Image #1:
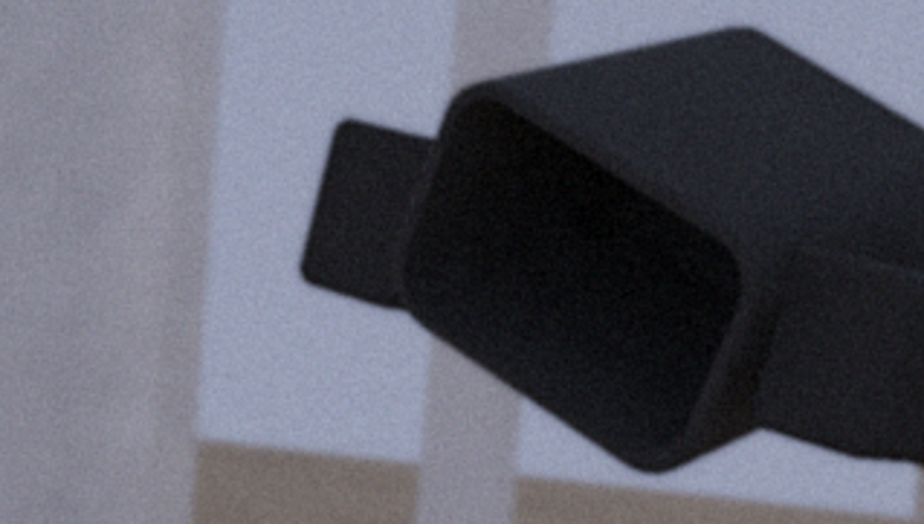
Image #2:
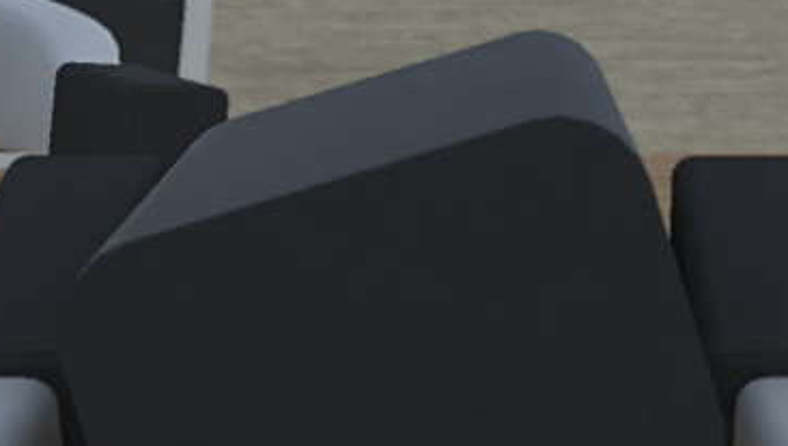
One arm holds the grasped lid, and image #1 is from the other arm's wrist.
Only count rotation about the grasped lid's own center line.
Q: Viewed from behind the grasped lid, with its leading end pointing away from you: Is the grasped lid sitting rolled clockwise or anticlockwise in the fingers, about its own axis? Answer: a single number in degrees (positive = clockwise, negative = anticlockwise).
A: -17
